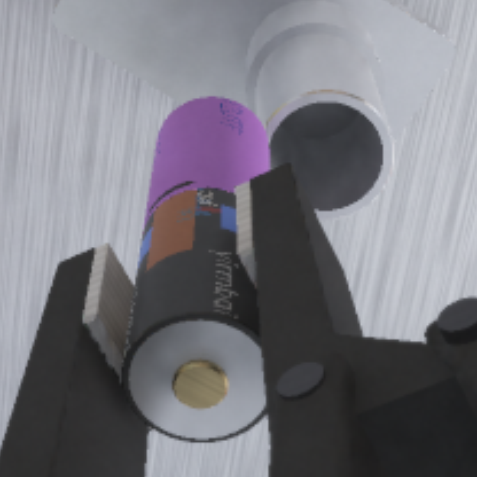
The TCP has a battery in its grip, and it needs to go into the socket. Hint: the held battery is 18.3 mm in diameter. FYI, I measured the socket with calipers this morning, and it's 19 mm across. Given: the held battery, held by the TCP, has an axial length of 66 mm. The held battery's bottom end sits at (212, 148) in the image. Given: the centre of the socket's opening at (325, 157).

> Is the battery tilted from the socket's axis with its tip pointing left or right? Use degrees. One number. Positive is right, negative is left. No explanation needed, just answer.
-0.5
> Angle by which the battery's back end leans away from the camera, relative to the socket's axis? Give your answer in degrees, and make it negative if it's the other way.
5.4
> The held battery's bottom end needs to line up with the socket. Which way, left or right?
Right
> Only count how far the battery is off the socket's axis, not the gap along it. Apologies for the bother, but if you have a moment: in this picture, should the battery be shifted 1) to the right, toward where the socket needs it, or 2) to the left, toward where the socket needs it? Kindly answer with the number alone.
1
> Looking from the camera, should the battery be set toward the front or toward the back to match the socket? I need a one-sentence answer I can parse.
It should be set toward the back.
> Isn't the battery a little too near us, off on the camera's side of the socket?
Yes
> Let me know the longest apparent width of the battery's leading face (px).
112 px
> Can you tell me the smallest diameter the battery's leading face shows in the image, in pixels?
102 px
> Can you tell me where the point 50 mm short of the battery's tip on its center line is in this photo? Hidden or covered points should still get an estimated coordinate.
(204, 311)
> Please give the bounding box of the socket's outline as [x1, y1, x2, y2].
[267, 101, 383, 210]
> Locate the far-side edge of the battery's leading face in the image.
(215, 198)
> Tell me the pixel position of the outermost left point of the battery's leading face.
(156, 149)
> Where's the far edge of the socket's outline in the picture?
(326, 210)
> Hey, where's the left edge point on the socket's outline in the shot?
(267, 158)
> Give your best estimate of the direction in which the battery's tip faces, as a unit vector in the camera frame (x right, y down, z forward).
[0.02, -0.44, 0.90]
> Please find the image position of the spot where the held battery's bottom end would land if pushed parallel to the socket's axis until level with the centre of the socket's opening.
(212, 144)
